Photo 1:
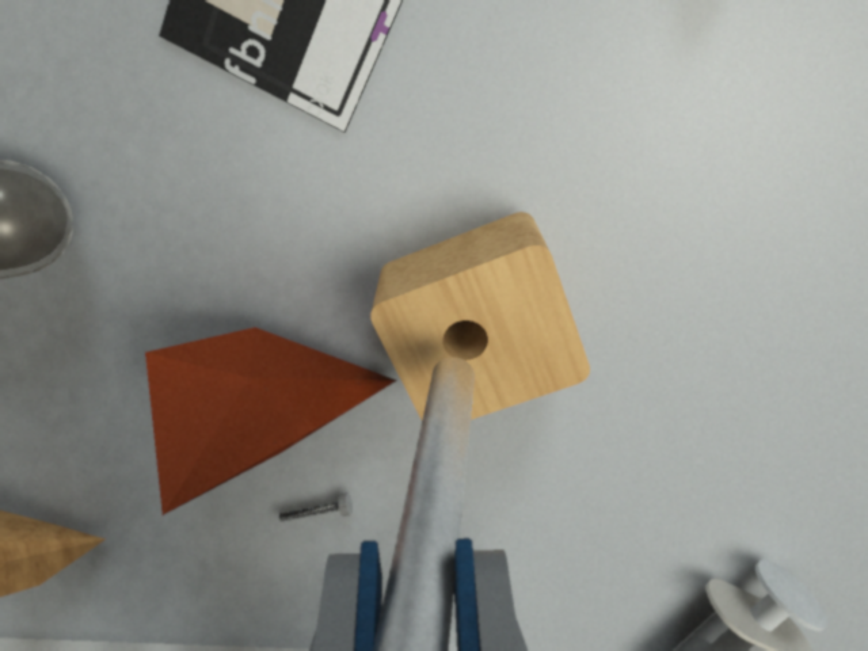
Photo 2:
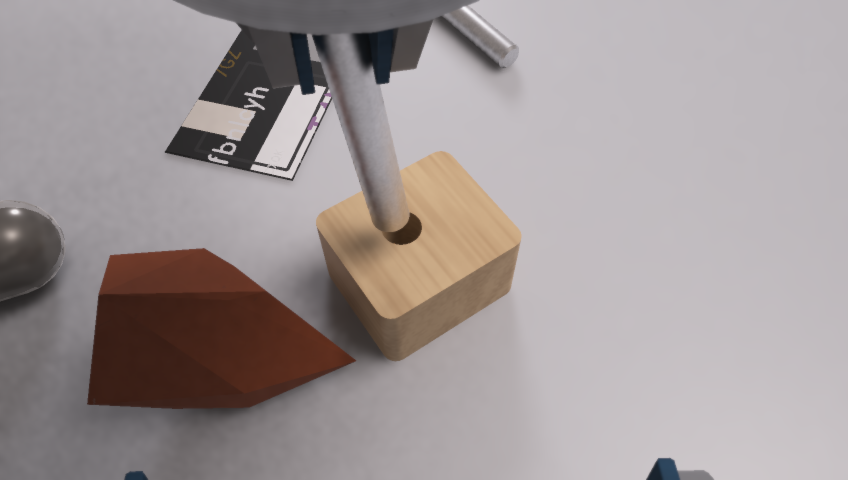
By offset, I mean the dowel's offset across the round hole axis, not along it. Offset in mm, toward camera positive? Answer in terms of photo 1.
-3.0 mm

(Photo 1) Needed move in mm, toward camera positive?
3.0 mm

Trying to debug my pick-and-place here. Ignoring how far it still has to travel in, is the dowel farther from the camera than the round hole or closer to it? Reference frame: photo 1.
Farther

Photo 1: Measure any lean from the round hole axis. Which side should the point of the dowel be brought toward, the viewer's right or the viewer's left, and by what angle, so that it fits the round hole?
The viewer's left, 6°

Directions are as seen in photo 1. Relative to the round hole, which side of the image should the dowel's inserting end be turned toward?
Left

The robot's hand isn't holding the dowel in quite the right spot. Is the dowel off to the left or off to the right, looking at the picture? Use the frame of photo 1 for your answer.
It's off to the left.
